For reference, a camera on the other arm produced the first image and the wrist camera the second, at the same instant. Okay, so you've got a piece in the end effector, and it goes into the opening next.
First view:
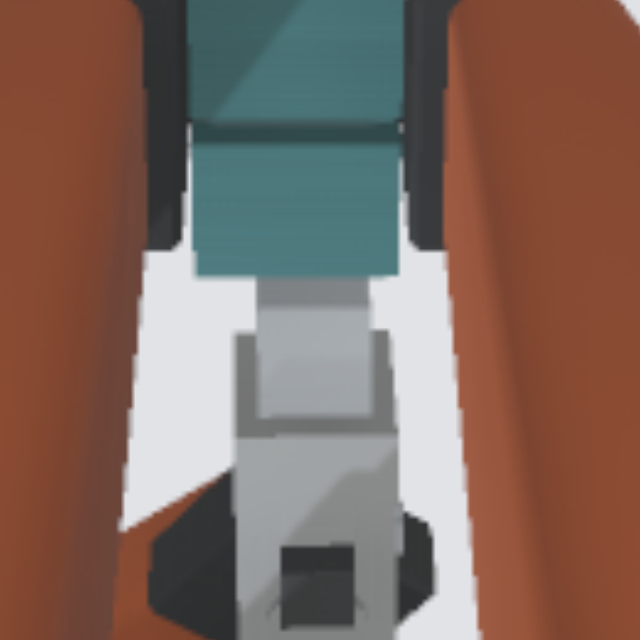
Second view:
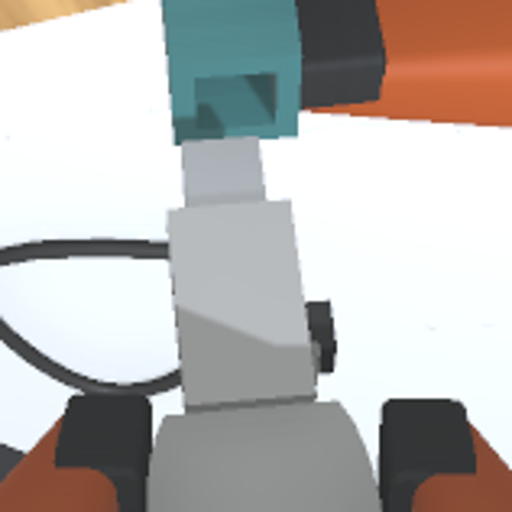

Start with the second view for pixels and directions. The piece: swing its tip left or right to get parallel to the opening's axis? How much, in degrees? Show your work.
Tip at (219, 160)
30 mm back along its center line: (252, 437)
If it were straight, that would be at (249, 435)
The difference has a component of 2.6 px right
At about 11.11 px/mm, that's 2.6 / 11.11 = 0.2 mm
Its back end leans asin(0.2 / 30) = 0° that way
Answer: 0°
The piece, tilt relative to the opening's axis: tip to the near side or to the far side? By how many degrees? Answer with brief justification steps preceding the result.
If it were straight, the piece would be seen about 54° from end-on
It's seen about 55° from end-on
Its back end leans 55 - 54 = 1° to the far side, so its tip points to the near side
Answer: near side, 1°
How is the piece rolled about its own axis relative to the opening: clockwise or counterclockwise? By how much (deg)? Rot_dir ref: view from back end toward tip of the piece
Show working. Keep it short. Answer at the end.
Across its tip, its midline runs from (181, 163) to (257, 157)
Matched to the opening, that would run from (181, 163) to (257, 157)
So it's rolled about 0°
Answer: 0°
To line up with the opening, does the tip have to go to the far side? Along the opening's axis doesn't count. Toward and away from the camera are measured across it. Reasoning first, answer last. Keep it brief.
The second view: tip at (219, 160), opening at (236, 101)
The first view: tip at (312, 275), opening at (294, 219)
Let g be the gap along the axis, d the offset away from the second view's camera, and s the offset to the right in the second view
s ≈ -2.2 mm
In the second view it looks 5.3 mm out along the axis: 0.79 g + 0.62 d + 0.01 s = 5.3
In the first view it looks 1.2 mm across the axis (right is positive): 1.0 d - 0.05 s = 1.2
Solving: g = 5.9 mm, d = 1.1 mm
Answer: no
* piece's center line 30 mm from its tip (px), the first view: (315, 620)
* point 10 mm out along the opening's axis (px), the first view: (294, 345)
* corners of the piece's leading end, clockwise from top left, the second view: (180, 140), (258, 134), (257, 180), (182, 186)
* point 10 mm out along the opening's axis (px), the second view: (245, 186)
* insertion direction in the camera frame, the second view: [-0.10, -0.91, 0.39]
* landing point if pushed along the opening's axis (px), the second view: (214, 111)
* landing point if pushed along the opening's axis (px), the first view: (312, 200)
